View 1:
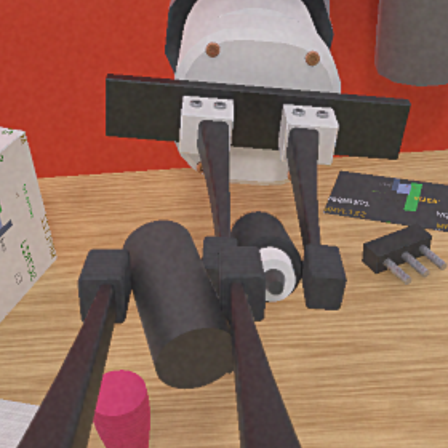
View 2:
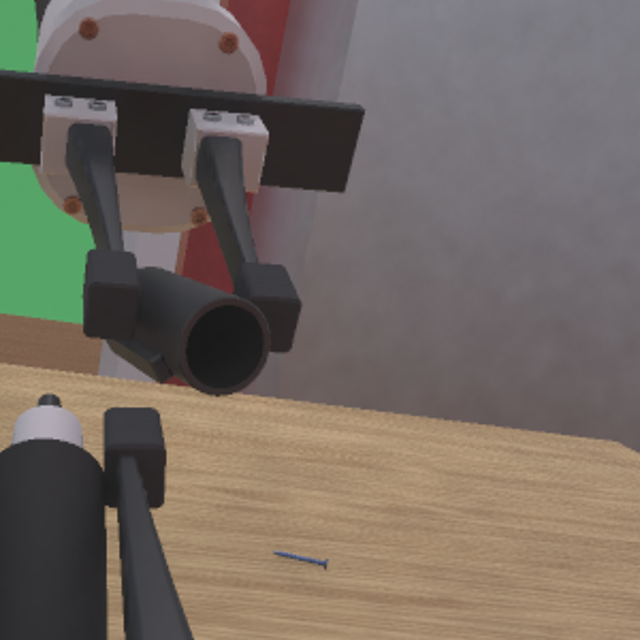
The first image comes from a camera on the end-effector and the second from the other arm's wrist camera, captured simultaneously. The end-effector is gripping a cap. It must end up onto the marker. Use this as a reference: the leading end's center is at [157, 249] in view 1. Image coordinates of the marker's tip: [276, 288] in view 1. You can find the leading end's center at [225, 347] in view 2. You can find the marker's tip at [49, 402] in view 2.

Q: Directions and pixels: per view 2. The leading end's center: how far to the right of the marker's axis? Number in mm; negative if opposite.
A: +27
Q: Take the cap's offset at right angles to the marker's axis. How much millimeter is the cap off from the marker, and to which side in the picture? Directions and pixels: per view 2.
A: 27 mm to the right
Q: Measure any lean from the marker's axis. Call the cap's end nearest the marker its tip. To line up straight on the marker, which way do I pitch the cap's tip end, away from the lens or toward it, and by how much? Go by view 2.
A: Away from the lens, 23°
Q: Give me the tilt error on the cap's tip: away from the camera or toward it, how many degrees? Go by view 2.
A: Toward the camera, 23°
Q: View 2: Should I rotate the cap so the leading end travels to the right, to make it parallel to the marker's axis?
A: no
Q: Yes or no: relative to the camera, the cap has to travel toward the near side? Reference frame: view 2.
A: No
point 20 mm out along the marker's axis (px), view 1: [286, 315]
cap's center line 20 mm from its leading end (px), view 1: [180, 311]
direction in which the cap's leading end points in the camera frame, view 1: [-0.27, -0.62, 0.74]
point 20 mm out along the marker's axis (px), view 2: [53, 324]
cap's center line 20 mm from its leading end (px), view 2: [175, 322]
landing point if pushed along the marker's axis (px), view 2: [228, 363]
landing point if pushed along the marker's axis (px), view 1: [158, 245]
